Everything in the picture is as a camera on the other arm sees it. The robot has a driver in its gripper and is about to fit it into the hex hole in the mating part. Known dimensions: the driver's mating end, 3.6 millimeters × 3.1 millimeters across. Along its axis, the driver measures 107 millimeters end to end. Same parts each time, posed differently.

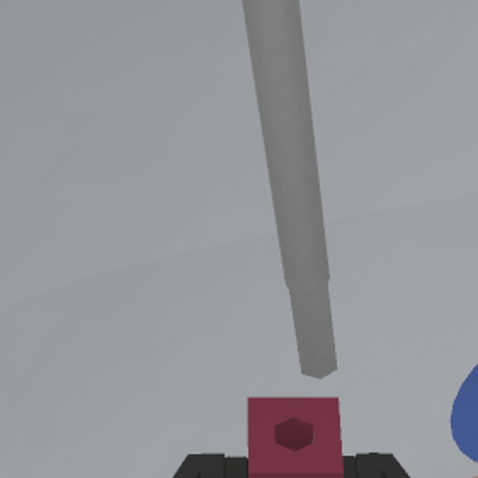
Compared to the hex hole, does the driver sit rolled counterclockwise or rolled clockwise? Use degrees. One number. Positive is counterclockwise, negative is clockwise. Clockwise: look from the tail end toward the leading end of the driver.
+3
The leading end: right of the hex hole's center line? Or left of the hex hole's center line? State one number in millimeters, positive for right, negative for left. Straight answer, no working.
+2
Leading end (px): [318, 365]
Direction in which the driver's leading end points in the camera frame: [0.13, 0.58, 0.80]

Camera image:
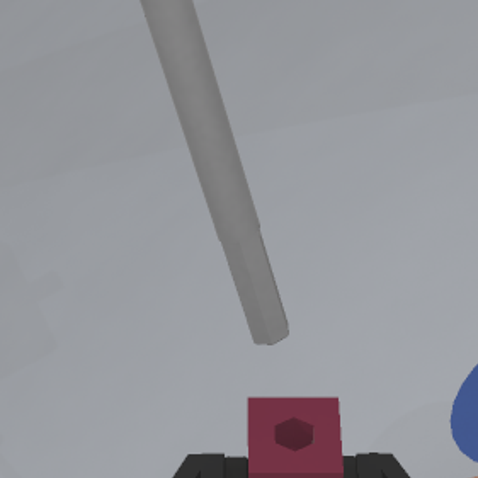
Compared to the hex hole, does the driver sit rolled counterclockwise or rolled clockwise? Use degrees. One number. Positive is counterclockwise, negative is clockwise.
+2
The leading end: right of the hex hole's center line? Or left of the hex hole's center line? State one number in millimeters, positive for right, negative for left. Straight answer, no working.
-2
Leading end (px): [271, 335]
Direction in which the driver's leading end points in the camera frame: [0.27, 0.74, 0.62]
